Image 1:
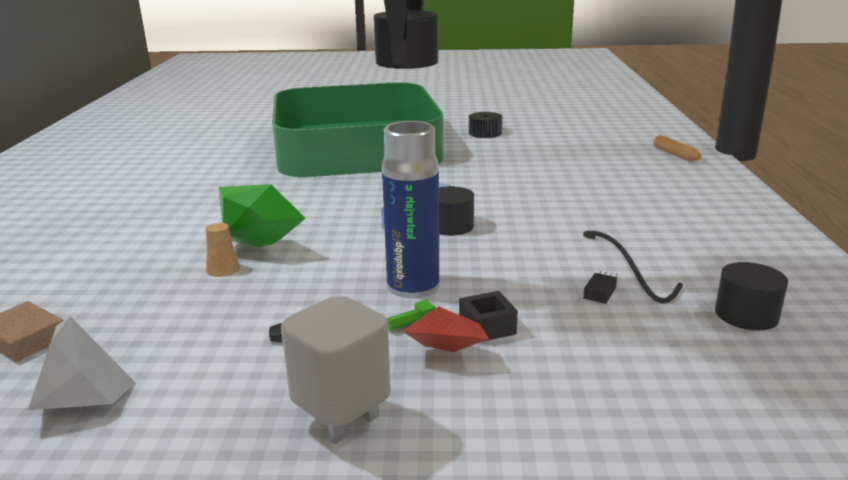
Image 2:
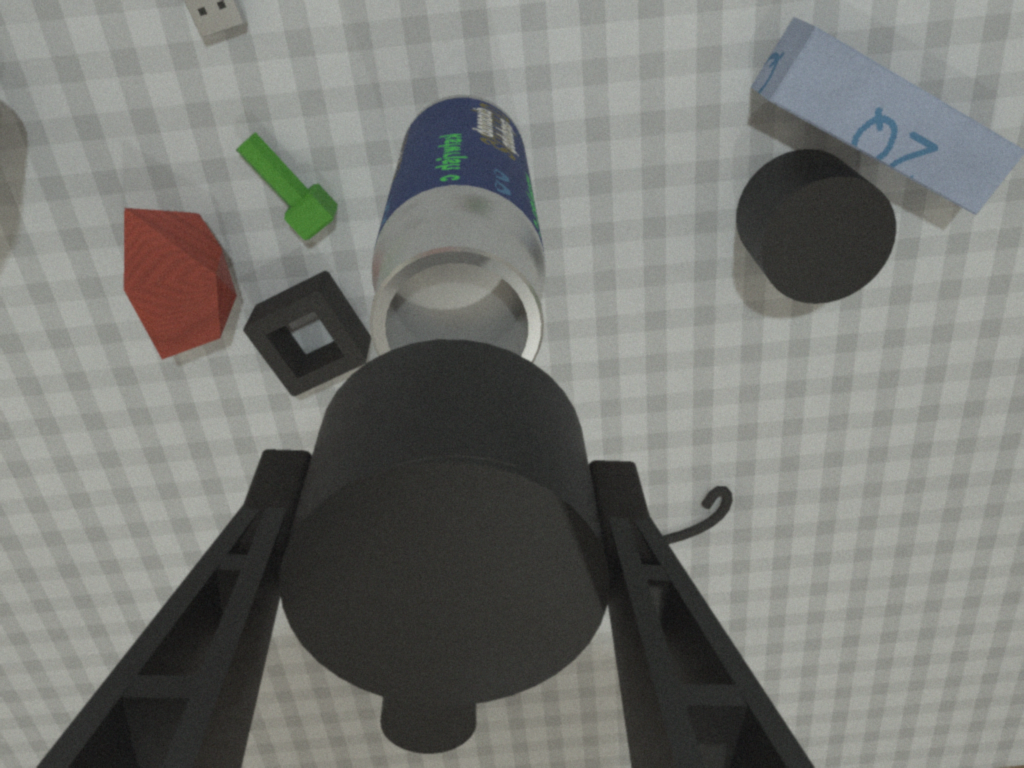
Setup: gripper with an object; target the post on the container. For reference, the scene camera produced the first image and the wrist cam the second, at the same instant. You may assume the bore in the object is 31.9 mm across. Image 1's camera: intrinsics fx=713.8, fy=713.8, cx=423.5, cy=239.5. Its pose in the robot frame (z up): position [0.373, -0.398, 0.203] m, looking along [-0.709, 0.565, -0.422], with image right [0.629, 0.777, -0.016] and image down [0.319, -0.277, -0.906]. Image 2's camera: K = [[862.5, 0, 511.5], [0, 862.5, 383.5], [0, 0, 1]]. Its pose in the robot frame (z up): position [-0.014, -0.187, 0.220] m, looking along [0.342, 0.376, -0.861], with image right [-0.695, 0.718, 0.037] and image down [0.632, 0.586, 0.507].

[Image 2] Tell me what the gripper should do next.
It's lined up and straight, so push it straight on.
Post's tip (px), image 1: (409, 127)
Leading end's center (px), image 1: (407, 62)
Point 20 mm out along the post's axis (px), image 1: (408, 94)
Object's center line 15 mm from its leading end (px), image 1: (406, 36)
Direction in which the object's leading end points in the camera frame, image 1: [0.02, 0.91, 0.42]
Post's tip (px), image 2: (457, 329)
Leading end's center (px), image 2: (452, 455)
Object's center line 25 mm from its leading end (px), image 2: (446, 582)
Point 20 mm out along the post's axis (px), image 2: (455, 387)
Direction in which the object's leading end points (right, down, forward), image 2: [-0.03, -0.51, 0.86]
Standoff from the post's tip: 38.9 mm
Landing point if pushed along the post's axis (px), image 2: (457, 328)
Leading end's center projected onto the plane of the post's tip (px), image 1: (408, 127)
